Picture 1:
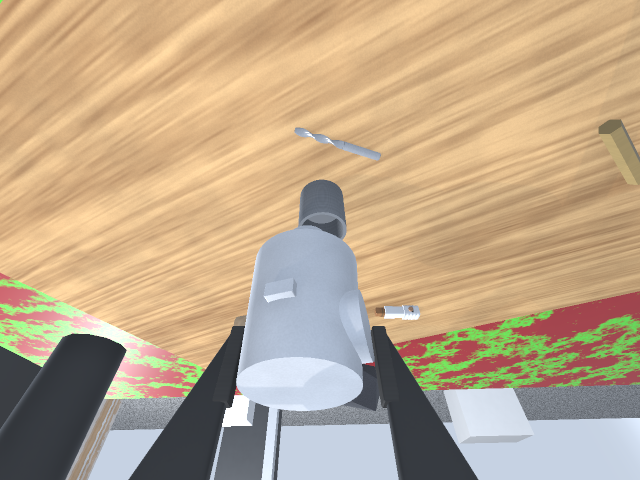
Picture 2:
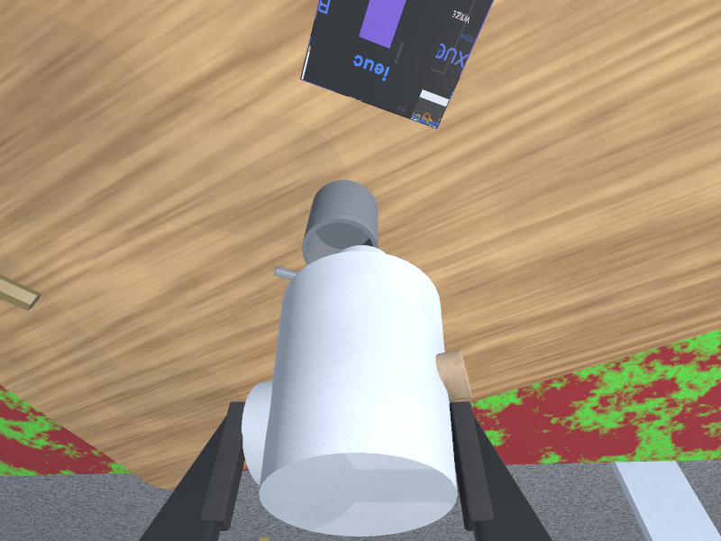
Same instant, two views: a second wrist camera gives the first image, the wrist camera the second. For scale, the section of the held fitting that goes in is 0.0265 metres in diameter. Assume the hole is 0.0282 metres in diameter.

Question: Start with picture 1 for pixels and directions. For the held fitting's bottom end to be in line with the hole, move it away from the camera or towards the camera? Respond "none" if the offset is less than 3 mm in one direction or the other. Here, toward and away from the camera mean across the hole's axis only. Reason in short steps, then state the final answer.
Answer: Picture 1: tip at (307, 241), hole at (322, 231)
Picture 2: tip at (362, 270), hole at (340, 252)
Let g be the gap along the axis, d the offset away from picture 1's camera, and s the offset to the right in picture 1
s ≈ -9.3 mm
In picture 1 it looks 6.1 mm out along the axis: 0.68 g + 0.73 d + 0.03 s = 6.1
In picture 2 it looks 6.3 mm out along the axis: 0.56 g - 0.83 d + 0.09 s = 6.3
Solving: g = 10.8 mm, d = -1.3 mm
So: none

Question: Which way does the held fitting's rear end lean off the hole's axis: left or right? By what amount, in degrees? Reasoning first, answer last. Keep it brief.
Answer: Tip at (307, 241)
50 mm back along its center line: (304, 307)
If it were straight, that would be at (305, 312)
The difference has a component of 1.0 px left
At about 2.03 px/mm, that's 1.0 / 2.03 = 0.5 mm
Its rear end leans asin(0.5 / 50) = 1° that way, so its tip points right
So: left, 1 degree
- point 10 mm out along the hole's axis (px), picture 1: (322, 241)
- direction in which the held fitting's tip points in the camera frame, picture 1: [0.00, -0.64, 0.76]
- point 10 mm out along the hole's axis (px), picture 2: (338, 265)
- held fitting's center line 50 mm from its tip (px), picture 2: (360, 374)
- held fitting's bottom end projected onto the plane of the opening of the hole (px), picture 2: (362, 255)
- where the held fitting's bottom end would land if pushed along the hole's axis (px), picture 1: (308, 229)

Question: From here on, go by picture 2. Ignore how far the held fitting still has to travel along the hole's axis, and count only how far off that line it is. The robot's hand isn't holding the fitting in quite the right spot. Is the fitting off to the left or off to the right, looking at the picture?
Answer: It's off to the right.

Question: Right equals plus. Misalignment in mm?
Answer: 9.4 mm

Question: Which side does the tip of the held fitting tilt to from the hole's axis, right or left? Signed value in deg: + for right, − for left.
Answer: -1
